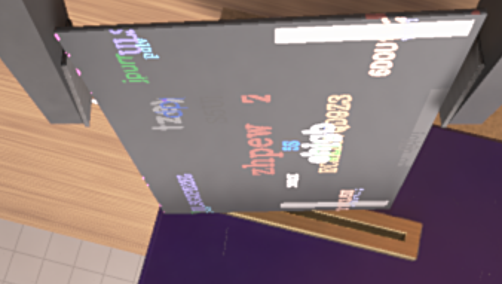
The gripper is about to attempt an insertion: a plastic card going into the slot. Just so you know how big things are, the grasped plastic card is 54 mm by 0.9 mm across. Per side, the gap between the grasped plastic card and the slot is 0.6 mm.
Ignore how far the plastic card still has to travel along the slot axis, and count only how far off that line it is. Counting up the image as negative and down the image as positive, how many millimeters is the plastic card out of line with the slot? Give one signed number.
+2 mm
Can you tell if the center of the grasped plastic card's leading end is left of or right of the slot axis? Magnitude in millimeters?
Left, 8 mm
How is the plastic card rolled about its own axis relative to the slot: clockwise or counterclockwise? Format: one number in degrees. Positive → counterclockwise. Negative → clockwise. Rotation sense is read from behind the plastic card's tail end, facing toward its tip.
+14
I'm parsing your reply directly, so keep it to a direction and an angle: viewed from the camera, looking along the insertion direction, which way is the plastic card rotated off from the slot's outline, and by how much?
counterclockwise 14°
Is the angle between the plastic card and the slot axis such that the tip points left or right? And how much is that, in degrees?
Right, 6 deg
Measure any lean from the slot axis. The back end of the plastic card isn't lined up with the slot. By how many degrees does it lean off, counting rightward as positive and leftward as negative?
-6°
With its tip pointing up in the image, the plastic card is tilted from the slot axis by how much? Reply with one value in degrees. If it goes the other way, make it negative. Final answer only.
-3
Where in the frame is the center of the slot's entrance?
[300, 211]
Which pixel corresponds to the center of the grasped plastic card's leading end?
[275, 209]
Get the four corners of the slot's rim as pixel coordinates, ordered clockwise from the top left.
[200, 183], [404, 233], [403, 240], [198, 190]
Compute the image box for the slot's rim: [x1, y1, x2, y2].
[198, 183, 404, 240]
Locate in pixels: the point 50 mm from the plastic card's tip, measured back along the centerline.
[271, 130]
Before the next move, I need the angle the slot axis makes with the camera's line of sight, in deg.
14 deg
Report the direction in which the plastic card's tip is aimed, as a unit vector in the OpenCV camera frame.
[0.09, 0.36, 0.93]
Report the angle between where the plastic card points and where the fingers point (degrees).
7 deg
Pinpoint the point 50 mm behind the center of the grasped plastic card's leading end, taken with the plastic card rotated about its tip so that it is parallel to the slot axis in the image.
[300, 146]
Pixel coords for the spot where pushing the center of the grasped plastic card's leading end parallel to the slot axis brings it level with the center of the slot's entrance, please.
[271, 220]
